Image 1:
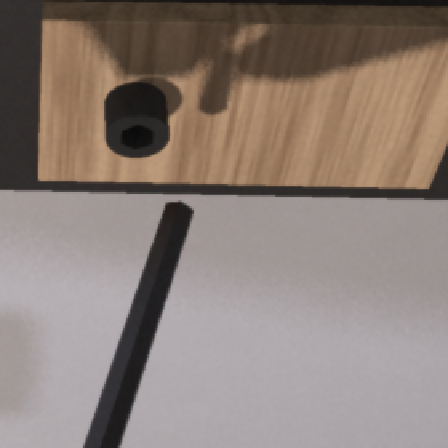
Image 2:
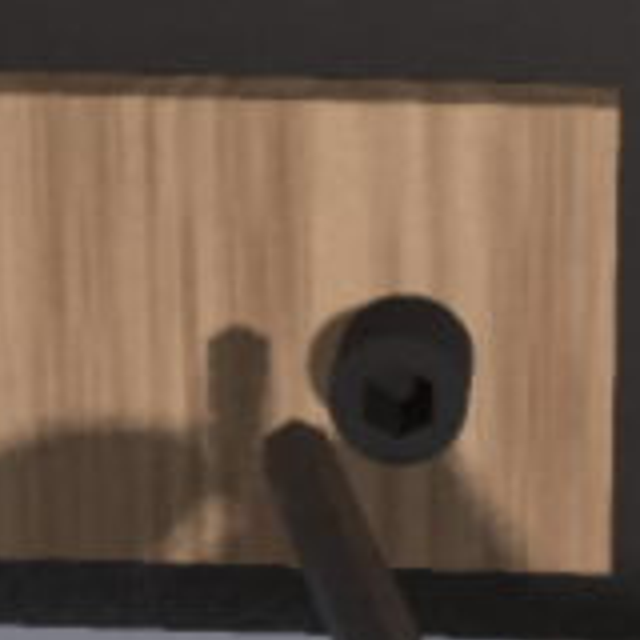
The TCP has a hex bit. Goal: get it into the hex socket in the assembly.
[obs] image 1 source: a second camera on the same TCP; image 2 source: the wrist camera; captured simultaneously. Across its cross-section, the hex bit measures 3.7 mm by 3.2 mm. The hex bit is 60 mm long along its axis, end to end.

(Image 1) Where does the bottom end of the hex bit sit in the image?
(179, 209)
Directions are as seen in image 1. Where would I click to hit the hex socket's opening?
(137, 137)
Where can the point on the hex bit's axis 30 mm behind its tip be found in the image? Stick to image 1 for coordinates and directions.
(102, 444)
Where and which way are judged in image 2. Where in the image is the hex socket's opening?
(397, 401)
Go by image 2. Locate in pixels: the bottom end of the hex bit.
(293, 448)
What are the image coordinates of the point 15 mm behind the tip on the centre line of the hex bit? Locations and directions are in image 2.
(357, 598)
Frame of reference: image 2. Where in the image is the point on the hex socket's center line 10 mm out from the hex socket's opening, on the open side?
(379, 494)
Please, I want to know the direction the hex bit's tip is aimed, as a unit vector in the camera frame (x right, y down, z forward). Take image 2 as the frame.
[-0.28, -0.23, 0.93]
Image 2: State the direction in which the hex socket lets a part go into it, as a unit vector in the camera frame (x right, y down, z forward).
[0.03, -0.25, 0.97]
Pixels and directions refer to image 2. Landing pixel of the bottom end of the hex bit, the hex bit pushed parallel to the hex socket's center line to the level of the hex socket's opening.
(314, 366)
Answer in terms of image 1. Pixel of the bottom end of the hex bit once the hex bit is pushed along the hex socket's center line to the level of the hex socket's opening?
(173, 148)
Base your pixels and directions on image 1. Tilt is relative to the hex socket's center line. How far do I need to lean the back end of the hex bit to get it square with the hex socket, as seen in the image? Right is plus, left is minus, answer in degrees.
18°
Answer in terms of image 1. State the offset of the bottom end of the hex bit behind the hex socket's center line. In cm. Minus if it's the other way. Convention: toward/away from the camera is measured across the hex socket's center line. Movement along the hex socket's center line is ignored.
0.25
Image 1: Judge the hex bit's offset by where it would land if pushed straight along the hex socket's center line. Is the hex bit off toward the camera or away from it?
away
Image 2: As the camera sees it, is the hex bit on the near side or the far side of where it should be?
the near side
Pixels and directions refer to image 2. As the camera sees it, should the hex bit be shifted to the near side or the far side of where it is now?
the far side
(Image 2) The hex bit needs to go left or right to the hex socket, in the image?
Right
